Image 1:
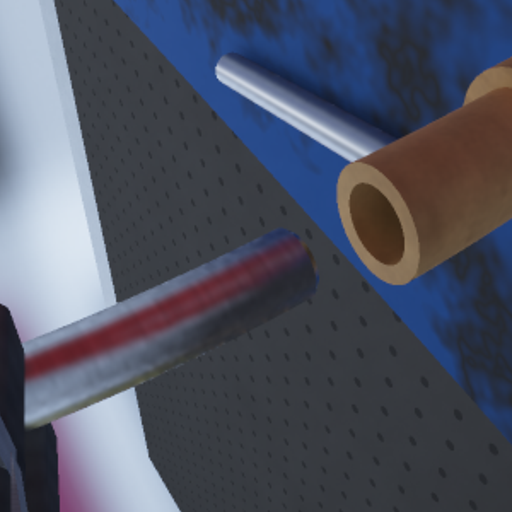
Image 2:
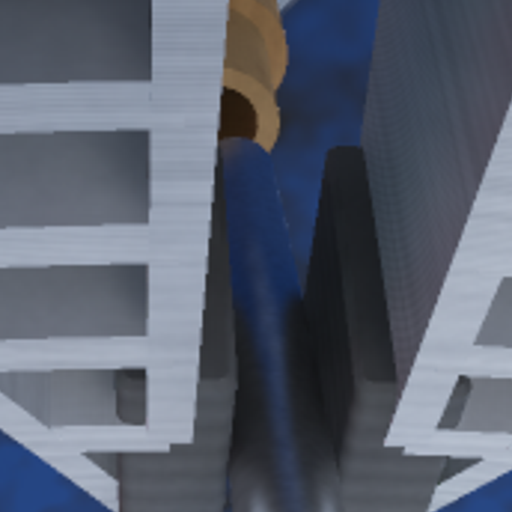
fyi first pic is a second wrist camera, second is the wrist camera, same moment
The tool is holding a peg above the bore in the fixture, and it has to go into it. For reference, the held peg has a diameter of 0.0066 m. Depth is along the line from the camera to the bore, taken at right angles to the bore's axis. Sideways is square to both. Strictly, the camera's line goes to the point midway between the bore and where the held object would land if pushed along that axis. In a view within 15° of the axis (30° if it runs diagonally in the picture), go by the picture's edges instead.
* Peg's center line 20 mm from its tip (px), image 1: [79, 365]
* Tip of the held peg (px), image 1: [300, 259]

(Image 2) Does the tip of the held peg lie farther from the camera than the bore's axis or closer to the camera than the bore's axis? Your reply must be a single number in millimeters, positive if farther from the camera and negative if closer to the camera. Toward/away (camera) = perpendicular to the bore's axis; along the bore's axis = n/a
2

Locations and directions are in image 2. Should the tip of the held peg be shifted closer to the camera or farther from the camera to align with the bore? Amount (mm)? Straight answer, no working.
Closer, 2 mm
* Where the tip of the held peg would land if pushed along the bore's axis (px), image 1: [364, 227]
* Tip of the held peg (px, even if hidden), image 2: [234, 167]

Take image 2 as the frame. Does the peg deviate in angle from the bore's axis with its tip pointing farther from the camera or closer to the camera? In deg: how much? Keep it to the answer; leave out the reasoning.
Farther, 1.1°

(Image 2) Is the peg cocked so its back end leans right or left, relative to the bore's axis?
Right

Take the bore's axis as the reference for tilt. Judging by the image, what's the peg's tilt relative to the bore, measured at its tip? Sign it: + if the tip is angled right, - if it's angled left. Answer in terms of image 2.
-1.7°

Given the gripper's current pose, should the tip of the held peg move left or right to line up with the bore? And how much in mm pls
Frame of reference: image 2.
Left, 1 mm
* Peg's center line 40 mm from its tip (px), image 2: [275, 422]
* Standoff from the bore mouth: 7 mm
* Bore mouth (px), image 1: [376, 224]
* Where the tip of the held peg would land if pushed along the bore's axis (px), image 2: [231, 137]
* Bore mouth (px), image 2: [215, 123]
